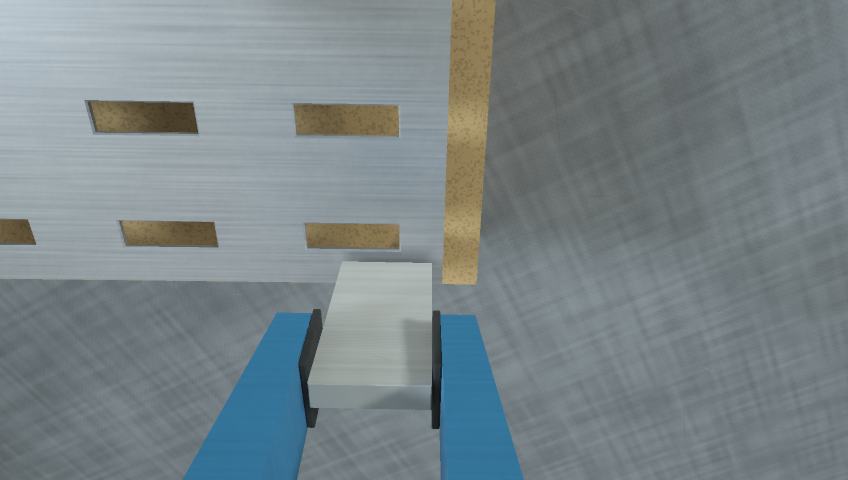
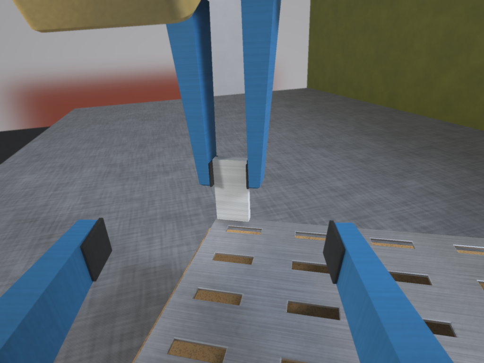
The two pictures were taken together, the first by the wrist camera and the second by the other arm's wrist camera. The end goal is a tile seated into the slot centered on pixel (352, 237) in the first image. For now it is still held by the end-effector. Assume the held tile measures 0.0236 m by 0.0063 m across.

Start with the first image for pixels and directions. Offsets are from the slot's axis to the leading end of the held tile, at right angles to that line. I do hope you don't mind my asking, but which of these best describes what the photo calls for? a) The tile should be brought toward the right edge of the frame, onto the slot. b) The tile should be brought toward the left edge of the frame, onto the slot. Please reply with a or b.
b
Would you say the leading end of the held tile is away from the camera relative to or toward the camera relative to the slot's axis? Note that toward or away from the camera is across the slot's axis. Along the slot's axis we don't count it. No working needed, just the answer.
away
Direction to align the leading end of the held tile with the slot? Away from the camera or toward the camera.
toward
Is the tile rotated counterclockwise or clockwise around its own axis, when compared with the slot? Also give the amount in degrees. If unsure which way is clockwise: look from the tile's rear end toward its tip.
0°
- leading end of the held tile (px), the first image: (387, 272)
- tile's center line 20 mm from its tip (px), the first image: (381, 316)
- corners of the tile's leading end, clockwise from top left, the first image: (342, 261), (431, 262), (431, 283), (343, 281)
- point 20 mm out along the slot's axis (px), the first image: (342, 276)
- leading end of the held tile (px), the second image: (233, 218)
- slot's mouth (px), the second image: (243, 229)
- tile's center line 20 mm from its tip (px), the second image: (232, 194)
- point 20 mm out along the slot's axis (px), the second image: (242, 205)
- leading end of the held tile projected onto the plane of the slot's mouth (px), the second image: (234, 222)
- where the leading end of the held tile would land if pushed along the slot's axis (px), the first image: (388, 265)
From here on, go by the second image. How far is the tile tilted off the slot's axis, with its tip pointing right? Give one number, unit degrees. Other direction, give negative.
-1
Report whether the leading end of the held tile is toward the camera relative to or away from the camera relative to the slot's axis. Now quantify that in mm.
away, 10.6 mm
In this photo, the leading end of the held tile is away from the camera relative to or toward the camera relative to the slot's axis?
away
